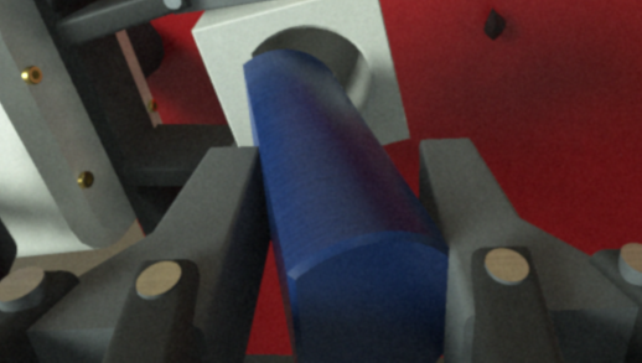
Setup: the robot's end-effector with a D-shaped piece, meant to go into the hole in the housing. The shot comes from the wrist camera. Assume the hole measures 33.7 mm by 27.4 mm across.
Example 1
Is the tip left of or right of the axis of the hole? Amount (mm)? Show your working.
Tip at (282, 103), hole at (309, 89)
Gap along the axis ≈ 5.2 mm
Pushed straight in, it lands at (282, 94)
Its miss has a component of 26.7 px left
Scale that way ≈ 3.82 px/mm
Offset = 26.7 / 3.82 = 7.0 mm
Final answer: Left, 7.0 mm
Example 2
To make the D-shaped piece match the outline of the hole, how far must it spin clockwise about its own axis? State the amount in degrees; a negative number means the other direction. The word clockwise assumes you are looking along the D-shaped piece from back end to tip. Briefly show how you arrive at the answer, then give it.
Across its tip, its midline runs from (238, 110) to (323, 96)
Matched to the hole, that would run from (240, 118) to (322, 89)
So it's rolled about 11° clockwise
Final answer: -11
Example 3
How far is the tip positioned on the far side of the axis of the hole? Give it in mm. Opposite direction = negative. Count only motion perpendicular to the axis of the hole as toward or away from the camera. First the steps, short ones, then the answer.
Tip at (282, 103), hole at (309, 89)
Gap along the axis ≈ 5.2 mm
Pushed straight in, it lands at (282, 94)
Its miss has a component of 5.0 px away from the camera
Scale that way ≈ 3.41 px/mm
Offset = 5.0 / 3.41 = 1.5 mm
Final answer: 1.5
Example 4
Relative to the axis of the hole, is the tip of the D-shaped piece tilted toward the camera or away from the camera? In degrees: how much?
Away, 1 degree
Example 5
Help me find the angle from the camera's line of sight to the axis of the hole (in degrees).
25 degrees
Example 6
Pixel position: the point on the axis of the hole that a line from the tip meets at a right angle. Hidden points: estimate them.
(310, 98)
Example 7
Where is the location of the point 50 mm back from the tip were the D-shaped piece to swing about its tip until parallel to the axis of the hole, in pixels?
(272, 254)
